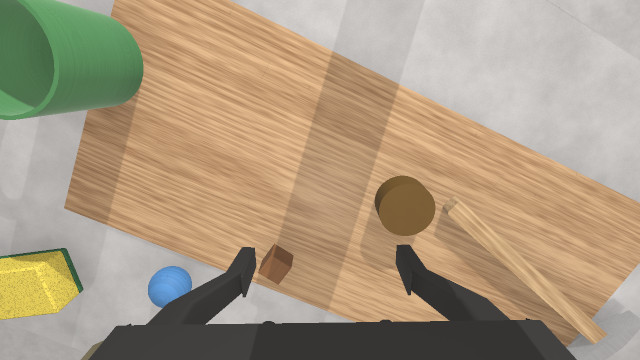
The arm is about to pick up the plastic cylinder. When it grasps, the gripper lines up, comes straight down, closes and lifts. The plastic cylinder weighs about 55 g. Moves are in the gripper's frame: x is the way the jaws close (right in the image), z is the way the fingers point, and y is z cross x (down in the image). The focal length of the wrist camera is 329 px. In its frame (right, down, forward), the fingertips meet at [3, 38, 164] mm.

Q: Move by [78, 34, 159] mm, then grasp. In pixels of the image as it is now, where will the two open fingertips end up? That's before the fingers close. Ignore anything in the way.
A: [368, 202] and [439, 200]

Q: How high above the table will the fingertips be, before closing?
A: 14 mm

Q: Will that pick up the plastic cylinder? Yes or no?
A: Yes

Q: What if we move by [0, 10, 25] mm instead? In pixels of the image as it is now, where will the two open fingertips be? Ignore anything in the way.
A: [265, 250] and [385, 248]

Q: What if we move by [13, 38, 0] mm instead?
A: [285, 319] and [416, 317]

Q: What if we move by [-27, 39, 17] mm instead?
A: [220, 301] and [339, 299]

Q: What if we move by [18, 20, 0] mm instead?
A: [292, 290] and [428, 288]

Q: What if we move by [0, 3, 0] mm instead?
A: [256, 262] and [395, 260]

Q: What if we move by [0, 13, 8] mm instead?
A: [260, 270] and [391, 268]

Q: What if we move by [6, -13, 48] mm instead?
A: [278, 198] and [390, 196]

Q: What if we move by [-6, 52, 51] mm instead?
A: [266, 284] and [367, 282]
